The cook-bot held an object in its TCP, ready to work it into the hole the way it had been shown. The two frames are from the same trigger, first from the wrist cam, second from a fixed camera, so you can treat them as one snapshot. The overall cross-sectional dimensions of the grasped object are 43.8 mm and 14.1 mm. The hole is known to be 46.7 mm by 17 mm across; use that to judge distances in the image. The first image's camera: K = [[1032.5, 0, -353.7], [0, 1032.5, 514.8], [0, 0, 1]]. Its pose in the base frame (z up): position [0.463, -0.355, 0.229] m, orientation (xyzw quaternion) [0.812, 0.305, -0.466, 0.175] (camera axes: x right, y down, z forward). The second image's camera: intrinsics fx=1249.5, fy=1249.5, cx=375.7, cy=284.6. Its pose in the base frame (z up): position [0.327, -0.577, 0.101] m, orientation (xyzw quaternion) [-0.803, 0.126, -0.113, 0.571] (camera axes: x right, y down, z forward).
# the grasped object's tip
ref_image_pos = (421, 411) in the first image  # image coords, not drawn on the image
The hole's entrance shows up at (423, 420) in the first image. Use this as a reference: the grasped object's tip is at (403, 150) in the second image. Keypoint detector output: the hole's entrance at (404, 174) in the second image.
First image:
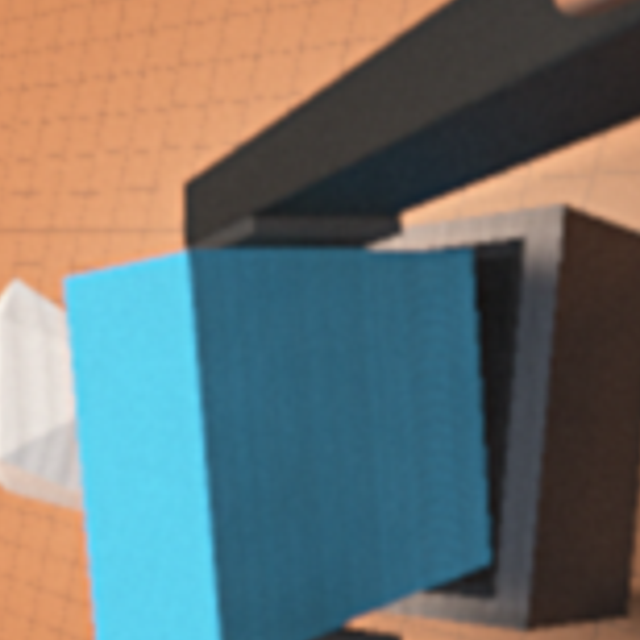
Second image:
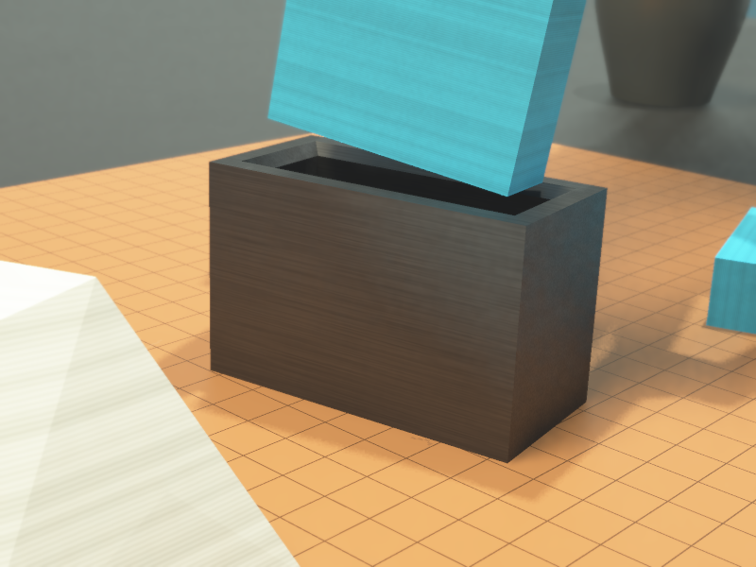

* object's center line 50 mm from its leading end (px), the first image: (242, 448)
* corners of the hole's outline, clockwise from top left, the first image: (371, 268), (507, 252), (479, 585), (348, 571)
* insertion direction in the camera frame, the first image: [0.86, 0.00, 0.50]
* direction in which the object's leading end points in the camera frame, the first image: [0.83, -0.14, 0.54]
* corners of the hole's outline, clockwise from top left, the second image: (257, 160), (318, 144), (559, 188), (508, 210)
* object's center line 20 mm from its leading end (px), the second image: (427, 27)
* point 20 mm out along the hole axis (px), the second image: (410, 49)
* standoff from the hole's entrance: 4 mm
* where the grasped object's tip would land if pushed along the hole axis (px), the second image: (402, 171)
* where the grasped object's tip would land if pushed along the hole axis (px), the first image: (433, 412)

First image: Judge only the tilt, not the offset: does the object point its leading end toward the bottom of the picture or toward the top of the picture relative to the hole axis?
up

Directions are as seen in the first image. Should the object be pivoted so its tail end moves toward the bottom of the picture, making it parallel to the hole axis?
no

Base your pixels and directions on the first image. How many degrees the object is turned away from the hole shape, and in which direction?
4° counterclockwise

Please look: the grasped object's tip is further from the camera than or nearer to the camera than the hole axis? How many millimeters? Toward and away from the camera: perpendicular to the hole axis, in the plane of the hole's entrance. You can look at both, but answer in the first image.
nearer, 1 mm

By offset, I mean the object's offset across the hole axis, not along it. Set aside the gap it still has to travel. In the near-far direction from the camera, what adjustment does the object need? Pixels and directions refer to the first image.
Move it farther from the camera.

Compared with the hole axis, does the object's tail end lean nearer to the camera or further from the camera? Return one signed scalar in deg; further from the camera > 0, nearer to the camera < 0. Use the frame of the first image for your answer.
-4

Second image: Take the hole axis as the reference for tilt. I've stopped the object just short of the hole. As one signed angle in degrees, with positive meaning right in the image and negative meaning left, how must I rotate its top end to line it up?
-9°

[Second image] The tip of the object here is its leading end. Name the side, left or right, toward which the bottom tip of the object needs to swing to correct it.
right
